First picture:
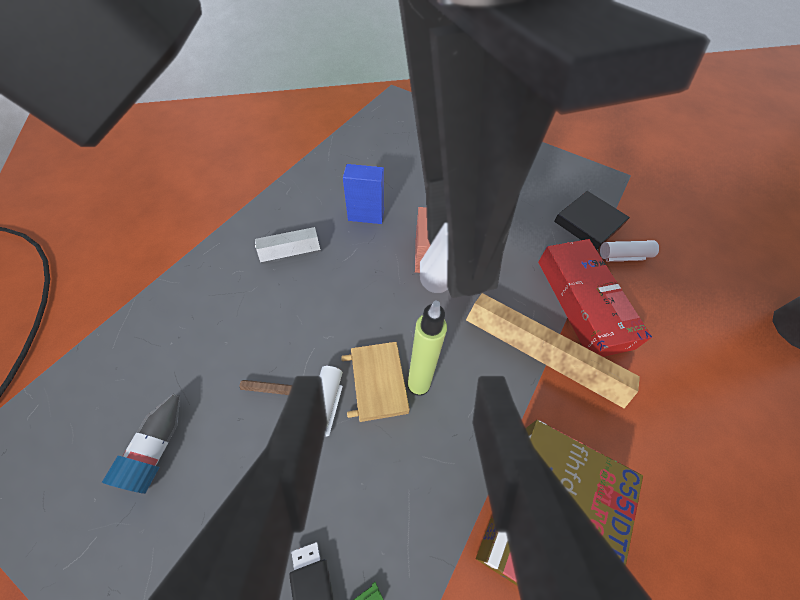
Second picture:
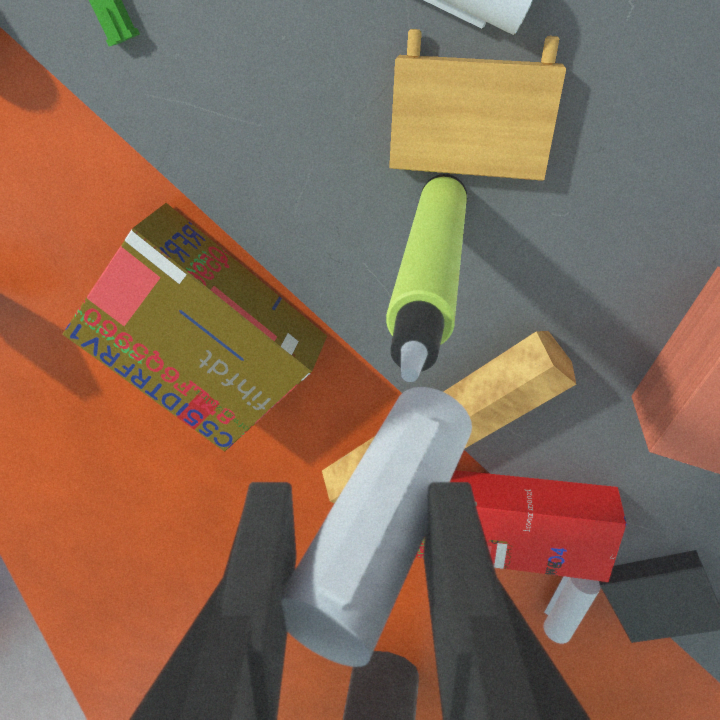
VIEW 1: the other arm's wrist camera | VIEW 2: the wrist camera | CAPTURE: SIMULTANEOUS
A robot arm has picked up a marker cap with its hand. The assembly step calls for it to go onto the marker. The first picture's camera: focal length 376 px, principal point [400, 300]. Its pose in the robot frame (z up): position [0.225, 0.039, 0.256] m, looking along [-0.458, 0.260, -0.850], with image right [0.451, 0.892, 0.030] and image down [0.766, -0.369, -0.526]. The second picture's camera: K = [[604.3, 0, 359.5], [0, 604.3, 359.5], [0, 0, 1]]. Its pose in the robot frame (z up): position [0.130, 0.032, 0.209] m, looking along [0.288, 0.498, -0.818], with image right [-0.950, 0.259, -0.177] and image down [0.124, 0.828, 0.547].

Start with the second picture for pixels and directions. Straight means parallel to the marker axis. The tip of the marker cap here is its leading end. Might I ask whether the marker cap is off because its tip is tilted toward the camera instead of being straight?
Yes
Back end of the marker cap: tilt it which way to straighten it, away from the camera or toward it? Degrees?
Toward the camera, 8°
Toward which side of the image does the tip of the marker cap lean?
Right
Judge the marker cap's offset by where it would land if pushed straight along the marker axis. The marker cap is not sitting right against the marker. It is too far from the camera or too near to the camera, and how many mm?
Too near to the camera, by 0.7 mm.
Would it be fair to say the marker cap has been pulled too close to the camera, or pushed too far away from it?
pulled
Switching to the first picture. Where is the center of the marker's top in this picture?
[436, 303]
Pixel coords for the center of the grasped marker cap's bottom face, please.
[435, 277]
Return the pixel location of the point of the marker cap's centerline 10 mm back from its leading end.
[442, 268]
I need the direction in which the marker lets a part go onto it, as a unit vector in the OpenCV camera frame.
[-0.03, 0.53, 0.85]
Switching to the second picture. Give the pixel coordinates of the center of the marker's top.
[409, 375]
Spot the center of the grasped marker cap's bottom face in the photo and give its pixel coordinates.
[433, 416]
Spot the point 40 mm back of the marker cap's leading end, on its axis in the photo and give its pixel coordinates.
[332, 610]
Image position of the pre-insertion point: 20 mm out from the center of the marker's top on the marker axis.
[397, 440]
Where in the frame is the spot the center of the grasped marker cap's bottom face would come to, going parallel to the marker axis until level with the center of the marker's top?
[438, 377]
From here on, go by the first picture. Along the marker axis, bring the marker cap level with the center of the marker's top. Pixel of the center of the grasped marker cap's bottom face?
[432, 293]
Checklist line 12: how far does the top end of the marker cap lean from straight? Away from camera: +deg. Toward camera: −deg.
-11°
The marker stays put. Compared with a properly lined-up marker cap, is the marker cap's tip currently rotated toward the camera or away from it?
The tip is rotated 11° away from the camera.
